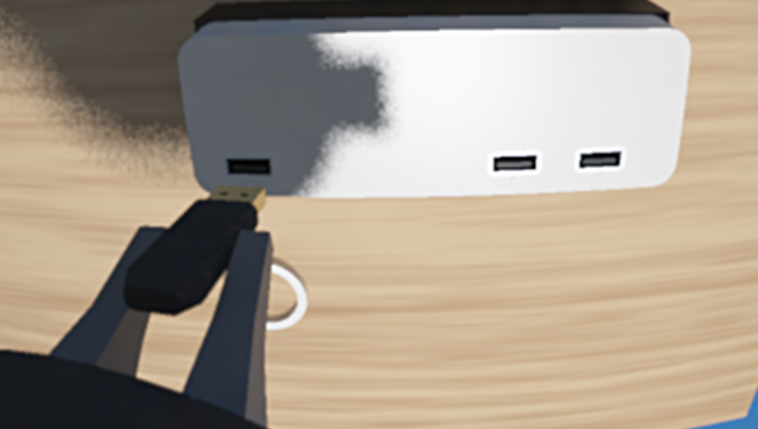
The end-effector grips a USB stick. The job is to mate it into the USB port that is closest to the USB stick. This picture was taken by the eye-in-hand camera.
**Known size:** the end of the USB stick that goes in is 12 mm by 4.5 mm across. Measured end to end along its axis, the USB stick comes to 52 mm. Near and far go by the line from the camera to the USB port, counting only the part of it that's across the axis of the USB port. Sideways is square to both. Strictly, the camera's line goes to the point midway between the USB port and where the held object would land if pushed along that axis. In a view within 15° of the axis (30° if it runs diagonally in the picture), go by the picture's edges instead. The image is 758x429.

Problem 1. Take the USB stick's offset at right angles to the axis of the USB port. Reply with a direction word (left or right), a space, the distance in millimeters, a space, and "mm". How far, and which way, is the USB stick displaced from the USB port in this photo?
right 1.7 mm

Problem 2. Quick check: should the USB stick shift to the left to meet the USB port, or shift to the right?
It should shift to the left.
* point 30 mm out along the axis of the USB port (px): (221, 222)
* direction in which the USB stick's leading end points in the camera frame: [0.09, -0.17, 0.98]
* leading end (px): (242, 194)

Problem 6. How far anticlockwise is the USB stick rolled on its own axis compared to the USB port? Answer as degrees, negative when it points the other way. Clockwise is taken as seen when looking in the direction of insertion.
0
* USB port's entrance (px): (248, 166)
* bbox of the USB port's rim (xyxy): [225, 158, 271, 175]

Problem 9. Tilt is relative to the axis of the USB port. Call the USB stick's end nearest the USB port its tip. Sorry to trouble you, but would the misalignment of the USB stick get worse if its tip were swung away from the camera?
Yes

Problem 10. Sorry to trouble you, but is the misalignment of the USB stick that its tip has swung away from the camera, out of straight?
Yes
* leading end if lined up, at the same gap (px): (230, 204)
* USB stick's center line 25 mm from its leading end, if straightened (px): (216, 250)

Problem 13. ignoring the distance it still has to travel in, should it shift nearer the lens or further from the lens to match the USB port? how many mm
further from the lens, 4.2 mm
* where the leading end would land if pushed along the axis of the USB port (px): (260, 157)

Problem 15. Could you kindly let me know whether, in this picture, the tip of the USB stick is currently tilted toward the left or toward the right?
The tip is tilted toward the right.
